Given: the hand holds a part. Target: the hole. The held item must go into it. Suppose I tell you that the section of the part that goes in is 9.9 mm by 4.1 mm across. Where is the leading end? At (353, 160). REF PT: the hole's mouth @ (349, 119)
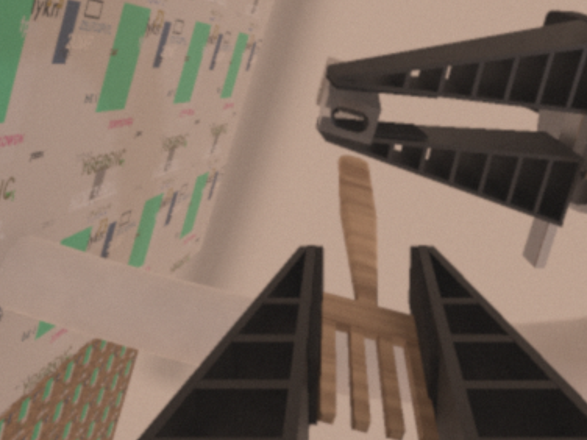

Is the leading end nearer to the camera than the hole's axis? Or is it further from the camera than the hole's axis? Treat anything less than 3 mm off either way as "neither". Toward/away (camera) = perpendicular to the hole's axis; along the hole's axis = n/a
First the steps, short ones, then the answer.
Leading end at (353, 160), hole at (349, 119)
Gap along the axis ≈ 21.4 mm
Pushed straight in, it lands at (352, 139)
Its miss has a component of 19.4 px further from the camera
Scale that way ≈ 2.81 px/mm
Offset = 19.4 / 2.81 = 6.9 mm
=> Further
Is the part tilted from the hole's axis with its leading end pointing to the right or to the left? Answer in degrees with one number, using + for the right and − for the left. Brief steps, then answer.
Leading end at (353, 160)
50 mm back along its center line: (358, 219)
If it were straight, that would be at (356, 225)
The difference has a component of 2.9 px to the right
At about 3.94 px/mm, that's 2.9 / 3.94 = 0.7 mm
Its rear end leans asin(0.7 / 50) = 1° that way, so its leading end points to the left
=> -1
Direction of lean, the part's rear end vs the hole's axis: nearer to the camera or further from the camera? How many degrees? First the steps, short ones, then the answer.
If it were straight, the part would be seen about 19° from end-on
It's seen about 18° from end-on
Its rear end leans 19 - 18 = 1° nearer to the camera, so its leading end points further from the camera
=> Nearer, 1°
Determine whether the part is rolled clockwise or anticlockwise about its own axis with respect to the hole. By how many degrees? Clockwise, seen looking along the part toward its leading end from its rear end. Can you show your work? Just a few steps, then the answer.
Across its leading end, its midline runs from (344, 157) to (362, 162)
Matched to the hole, that would run from (344, 157) to (362, 162)
So it's rolled about 0°
=> 0°
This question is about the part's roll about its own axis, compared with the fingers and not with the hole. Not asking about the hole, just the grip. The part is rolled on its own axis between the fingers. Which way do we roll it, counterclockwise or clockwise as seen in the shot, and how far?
Counterclockwise, 17°
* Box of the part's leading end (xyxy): [344, 154, 362, 165]
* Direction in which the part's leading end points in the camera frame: [-0.02, -0.31, 0.95]
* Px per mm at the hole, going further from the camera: 2.8
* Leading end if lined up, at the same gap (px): (350, 139)
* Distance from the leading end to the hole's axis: 7.0 mm
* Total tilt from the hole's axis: 2°
